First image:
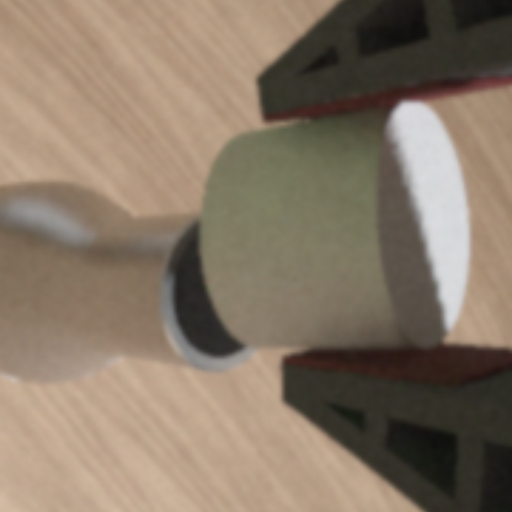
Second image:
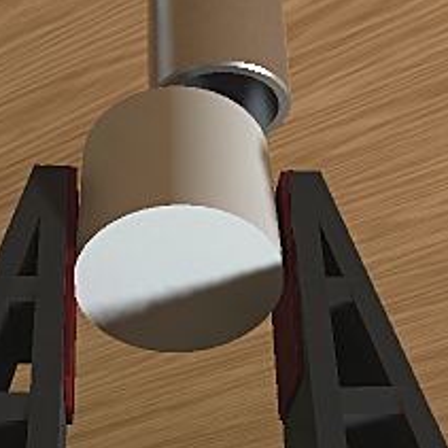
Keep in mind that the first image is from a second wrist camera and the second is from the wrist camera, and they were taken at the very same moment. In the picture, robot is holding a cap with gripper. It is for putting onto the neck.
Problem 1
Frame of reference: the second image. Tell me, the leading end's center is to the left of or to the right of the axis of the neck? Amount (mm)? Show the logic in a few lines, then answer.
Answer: Leading end at (176, 160), neck at (220, 108)
Gap along the axis ≈ 7.9 mm
Pushed straight on, it lands at (175, 108)
Its miss has a component of 45.1 px to the left
Scale that way ≈ 7.94 px/mm
Offset = 45.1 / 7.94 = 5.7 mm
Final answer: Left, 5.7 mm

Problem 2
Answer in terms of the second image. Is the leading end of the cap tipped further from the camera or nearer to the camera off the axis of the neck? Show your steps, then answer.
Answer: If it were straight, the cap would be seen about 56° from end-on
It's seen about 39° from end-on
Its rear end leans 56 - 39 = 17° nearer to the camera, so its leading end points further from the camera
Final answer: Further

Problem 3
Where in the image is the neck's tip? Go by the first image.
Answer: (223, 291)

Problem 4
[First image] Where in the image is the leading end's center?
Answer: (258, 240)

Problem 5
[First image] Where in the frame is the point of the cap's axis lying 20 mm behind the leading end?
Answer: (417, 224)

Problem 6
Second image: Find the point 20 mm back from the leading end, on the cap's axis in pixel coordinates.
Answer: (179, 276)

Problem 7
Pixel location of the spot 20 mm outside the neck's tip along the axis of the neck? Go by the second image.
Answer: (227, 246)

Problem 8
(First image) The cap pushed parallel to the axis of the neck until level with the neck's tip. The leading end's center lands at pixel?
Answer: (217, 241)

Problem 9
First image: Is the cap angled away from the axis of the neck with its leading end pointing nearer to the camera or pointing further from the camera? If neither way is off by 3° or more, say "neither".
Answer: Nearer

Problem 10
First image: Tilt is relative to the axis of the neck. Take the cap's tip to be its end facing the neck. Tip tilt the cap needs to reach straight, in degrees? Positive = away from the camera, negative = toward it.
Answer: +17°
